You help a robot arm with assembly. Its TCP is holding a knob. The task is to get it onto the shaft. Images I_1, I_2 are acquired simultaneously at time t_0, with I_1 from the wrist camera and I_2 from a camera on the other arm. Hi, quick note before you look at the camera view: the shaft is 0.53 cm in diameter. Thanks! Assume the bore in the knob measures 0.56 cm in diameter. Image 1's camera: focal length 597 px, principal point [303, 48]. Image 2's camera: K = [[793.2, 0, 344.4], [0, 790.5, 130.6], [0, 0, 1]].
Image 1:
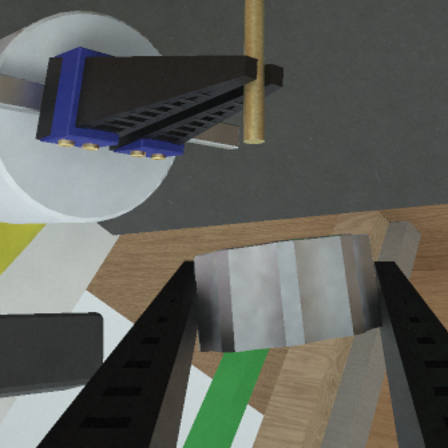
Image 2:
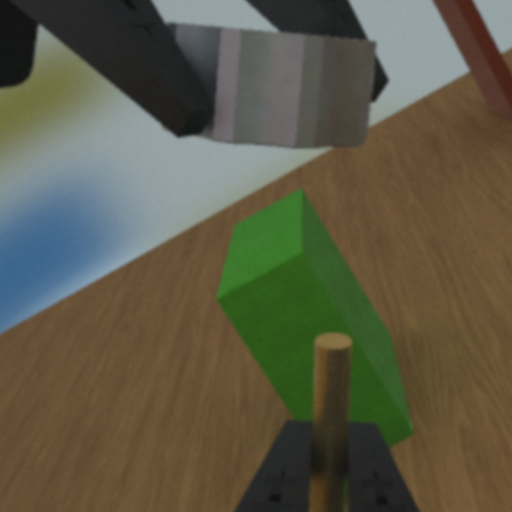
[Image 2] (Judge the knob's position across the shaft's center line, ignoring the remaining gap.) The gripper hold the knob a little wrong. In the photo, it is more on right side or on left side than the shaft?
Left side
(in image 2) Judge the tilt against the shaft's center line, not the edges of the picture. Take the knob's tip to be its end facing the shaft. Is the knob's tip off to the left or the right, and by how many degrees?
The left, 4°
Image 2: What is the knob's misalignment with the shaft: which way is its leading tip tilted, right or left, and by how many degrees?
Left, 4 degrees
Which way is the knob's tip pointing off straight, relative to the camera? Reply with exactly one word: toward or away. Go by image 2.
toward
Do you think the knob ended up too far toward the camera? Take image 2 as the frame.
No
